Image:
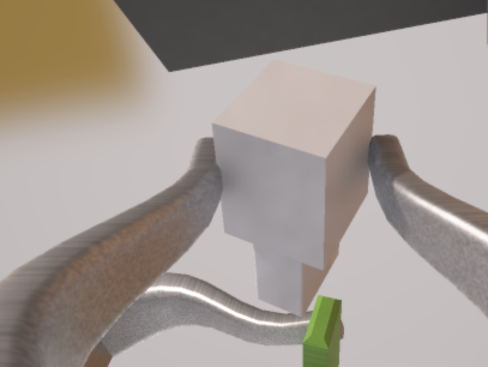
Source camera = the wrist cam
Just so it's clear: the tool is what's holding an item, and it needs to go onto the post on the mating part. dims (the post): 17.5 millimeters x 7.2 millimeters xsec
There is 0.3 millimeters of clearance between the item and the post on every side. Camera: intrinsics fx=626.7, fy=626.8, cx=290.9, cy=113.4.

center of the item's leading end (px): x=299, y=274
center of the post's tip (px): x=323, y=316
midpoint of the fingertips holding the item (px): x=297, y=150
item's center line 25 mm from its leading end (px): x=298, y=209
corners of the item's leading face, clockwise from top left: x=296, y=236, x=339, y=252, x=302, y=318, x=255, y=298
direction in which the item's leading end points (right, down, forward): [0.02, 0.80, 0.60]
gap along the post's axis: 14.3 mm
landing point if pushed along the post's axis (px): x=299, y=310
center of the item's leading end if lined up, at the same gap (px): x=323, y=281
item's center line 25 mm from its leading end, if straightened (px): x=298, y=204
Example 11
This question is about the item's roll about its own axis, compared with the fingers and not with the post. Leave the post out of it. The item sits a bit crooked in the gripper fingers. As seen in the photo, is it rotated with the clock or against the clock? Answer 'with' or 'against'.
with
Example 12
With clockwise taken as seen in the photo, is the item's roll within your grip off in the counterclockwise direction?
No
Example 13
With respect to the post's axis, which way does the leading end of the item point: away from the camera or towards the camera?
away
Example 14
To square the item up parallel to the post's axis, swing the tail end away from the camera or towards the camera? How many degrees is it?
4° away
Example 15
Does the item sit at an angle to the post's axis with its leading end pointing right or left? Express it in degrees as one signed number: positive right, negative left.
0
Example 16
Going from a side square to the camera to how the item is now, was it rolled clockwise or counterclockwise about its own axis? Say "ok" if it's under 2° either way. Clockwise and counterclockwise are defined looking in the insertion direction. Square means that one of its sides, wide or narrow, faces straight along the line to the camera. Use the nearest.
clockwise
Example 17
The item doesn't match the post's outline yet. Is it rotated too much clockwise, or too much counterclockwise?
It's rotated too much clockwise.
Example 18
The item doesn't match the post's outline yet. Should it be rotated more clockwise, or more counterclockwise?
It should be rotated more counterclockwise.
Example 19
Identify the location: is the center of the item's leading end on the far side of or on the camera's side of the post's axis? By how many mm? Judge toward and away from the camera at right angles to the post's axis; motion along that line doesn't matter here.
2.1 mm to the far side
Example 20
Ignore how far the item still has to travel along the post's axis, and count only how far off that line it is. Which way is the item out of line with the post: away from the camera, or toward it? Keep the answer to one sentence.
It is out of line away from the camera.
